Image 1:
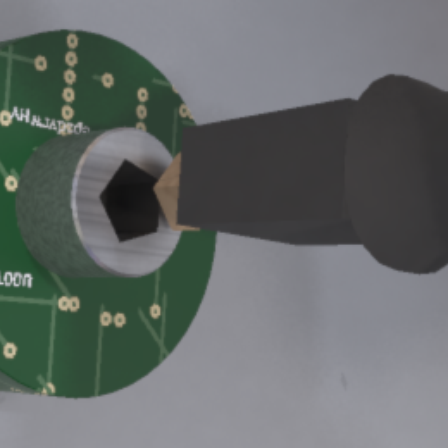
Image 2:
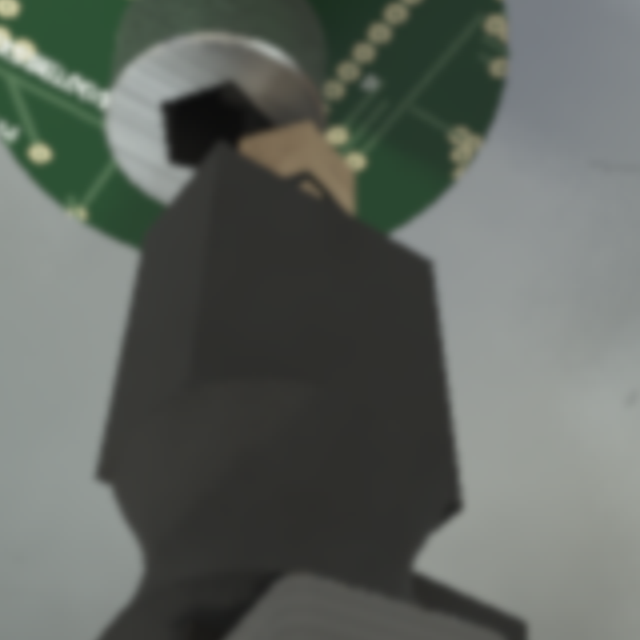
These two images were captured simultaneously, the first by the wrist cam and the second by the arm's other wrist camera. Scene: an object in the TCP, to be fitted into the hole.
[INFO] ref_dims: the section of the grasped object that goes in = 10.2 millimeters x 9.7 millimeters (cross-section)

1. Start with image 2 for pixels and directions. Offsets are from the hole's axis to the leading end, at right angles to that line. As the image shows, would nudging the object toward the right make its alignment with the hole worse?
Yes
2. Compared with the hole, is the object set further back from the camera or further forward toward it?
Further back
